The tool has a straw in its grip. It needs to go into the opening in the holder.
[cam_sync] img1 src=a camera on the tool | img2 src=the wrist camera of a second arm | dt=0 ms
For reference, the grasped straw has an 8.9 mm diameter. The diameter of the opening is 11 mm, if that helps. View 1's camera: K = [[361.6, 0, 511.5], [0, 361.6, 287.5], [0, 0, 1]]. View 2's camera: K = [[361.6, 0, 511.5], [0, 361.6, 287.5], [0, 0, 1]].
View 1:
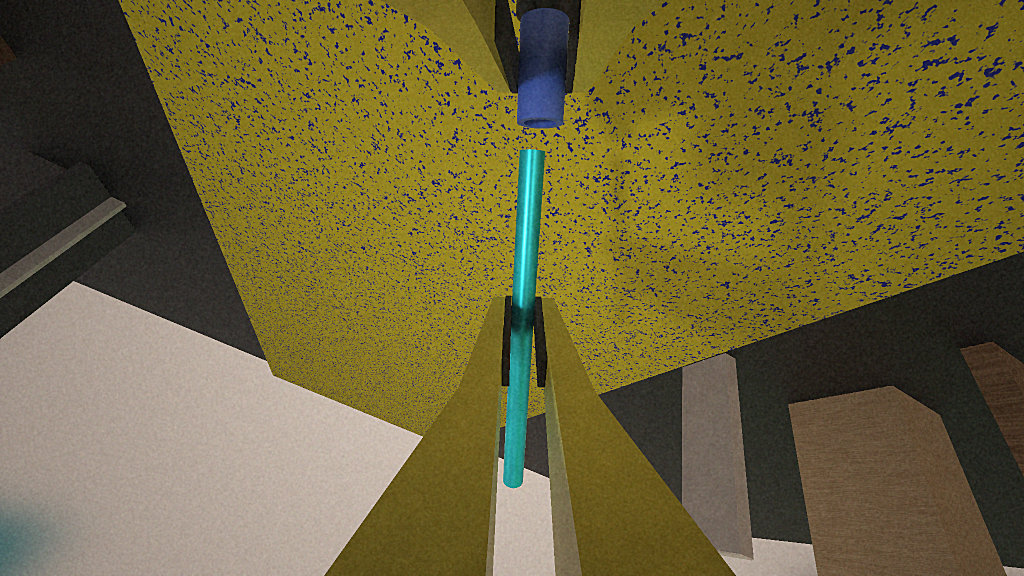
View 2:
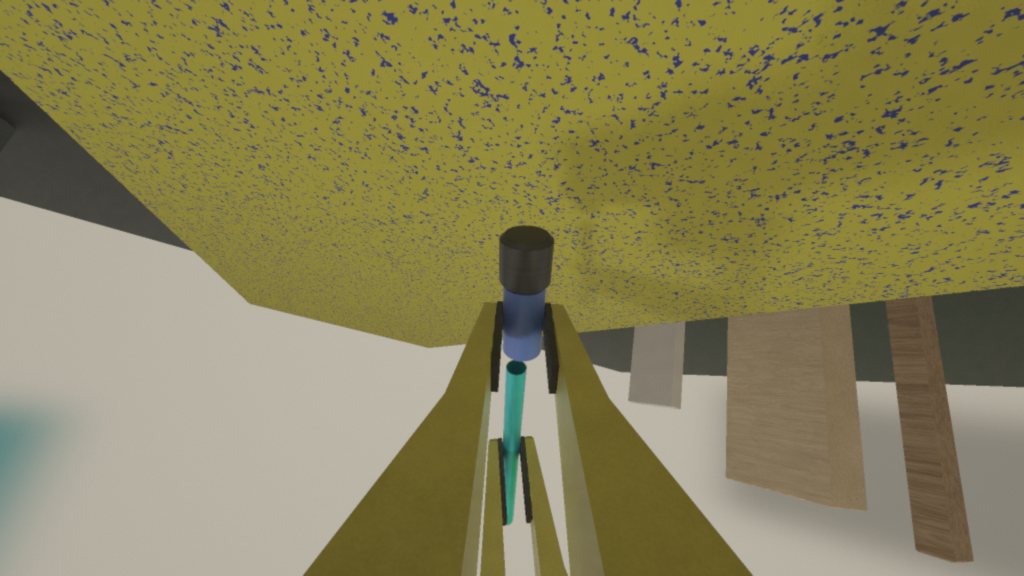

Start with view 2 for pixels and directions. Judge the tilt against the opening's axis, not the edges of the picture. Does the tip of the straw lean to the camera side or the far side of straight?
It leans to the camera side, by 3°.
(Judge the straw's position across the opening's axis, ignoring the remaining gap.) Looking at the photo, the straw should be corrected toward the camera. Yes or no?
No
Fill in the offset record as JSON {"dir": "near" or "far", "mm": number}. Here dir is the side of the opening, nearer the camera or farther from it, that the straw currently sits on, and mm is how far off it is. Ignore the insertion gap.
{"dir": "near", "mm": 1.6}
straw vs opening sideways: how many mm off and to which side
2.0 mm, left
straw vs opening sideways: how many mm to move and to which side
2.0 mm, right
